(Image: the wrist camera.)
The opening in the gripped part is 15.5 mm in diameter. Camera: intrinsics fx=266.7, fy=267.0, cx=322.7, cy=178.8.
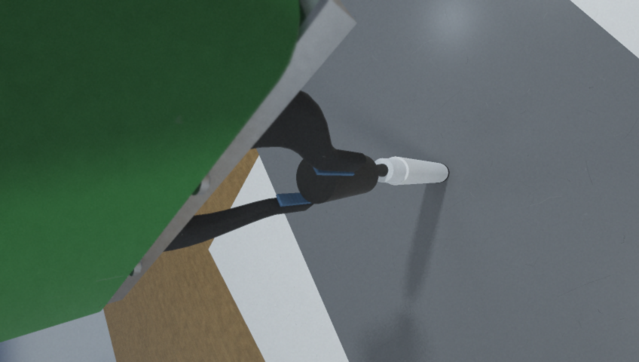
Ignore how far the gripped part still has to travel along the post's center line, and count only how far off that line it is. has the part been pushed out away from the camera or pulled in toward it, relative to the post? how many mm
pulled in toward the camera, 1.7 mm

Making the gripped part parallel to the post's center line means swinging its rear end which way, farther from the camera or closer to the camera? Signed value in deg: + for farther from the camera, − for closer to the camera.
2

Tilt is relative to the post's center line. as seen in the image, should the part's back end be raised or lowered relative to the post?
it should be raised.

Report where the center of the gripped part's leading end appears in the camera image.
(360, 174)

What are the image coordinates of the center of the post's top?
(372, 169)

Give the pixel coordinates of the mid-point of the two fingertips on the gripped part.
(333, 184)

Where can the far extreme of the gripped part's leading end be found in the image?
(344, 173)

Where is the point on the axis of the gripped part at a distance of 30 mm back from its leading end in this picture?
(323, 178)

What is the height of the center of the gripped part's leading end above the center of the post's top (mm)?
14.8 mm

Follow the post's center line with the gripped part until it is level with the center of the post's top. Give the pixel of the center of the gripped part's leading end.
(375, 174)
